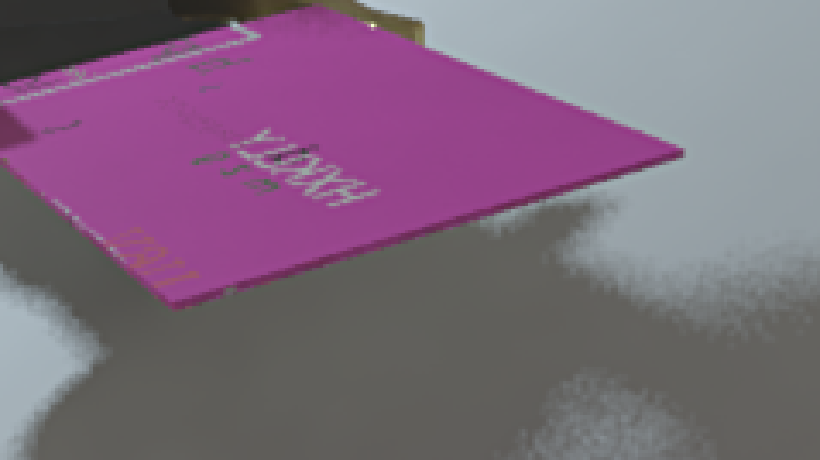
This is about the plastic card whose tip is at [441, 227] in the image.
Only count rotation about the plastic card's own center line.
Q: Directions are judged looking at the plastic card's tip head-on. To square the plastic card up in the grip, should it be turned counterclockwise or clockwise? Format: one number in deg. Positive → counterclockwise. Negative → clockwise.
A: -7.1
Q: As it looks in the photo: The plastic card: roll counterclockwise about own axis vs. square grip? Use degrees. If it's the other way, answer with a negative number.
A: 7.1
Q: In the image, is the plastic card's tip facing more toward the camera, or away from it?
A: Toward
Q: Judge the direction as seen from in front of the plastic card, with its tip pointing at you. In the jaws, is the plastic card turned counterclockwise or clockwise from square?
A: Counterclockwise
